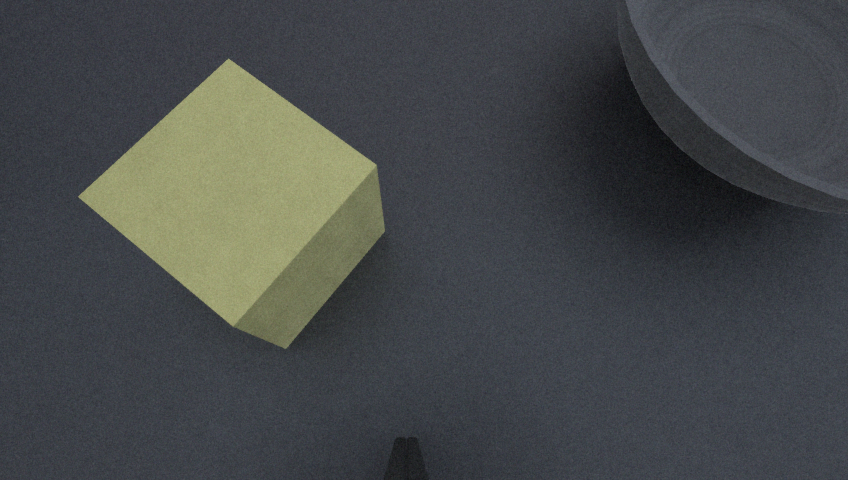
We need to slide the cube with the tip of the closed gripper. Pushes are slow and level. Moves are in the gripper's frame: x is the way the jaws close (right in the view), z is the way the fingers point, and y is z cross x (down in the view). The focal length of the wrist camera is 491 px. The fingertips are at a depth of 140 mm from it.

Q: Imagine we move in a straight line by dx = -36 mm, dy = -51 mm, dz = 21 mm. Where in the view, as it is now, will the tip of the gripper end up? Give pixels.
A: [291, 261]

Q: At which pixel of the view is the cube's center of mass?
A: [259, 217]

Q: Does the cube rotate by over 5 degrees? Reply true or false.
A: false
